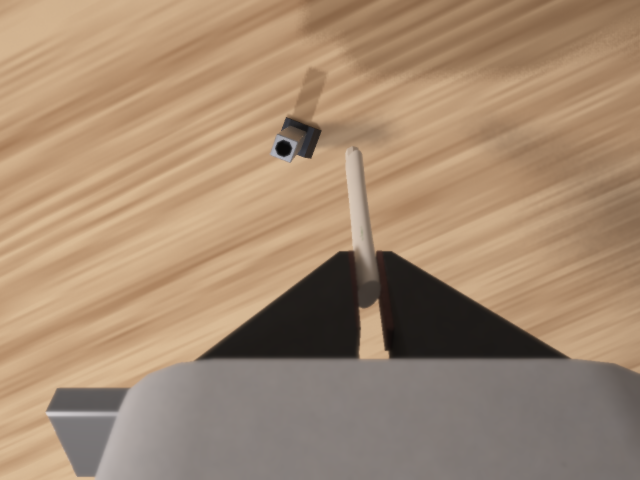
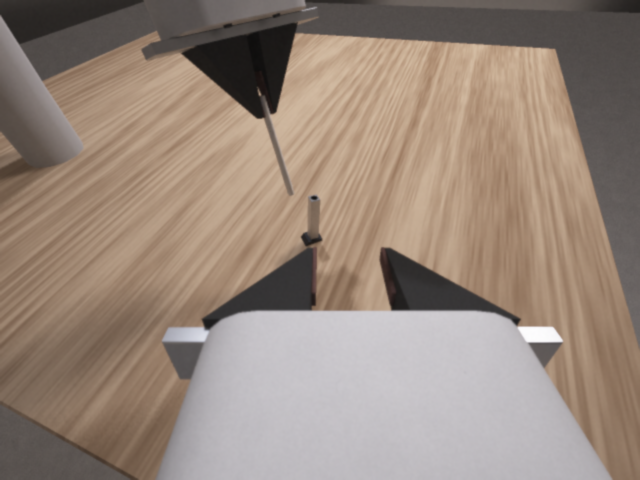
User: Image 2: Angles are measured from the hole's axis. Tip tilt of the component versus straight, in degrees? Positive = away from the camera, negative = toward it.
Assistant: -14°
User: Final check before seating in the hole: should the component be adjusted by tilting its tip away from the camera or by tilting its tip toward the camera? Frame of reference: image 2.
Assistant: It should be adjusted by tilting its tip 14° away from the camera.
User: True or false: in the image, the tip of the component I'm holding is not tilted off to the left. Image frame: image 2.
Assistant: True
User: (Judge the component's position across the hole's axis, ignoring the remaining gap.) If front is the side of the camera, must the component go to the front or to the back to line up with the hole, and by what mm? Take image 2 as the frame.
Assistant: To the back, 18.2 mm.
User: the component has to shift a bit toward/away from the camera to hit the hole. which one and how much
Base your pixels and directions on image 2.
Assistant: away, 18.2 mm
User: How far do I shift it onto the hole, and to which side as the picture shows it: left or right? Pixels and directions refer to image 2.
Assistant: 19.1 mm to the right
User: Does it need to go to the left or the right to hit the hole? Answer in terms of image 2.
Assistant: right
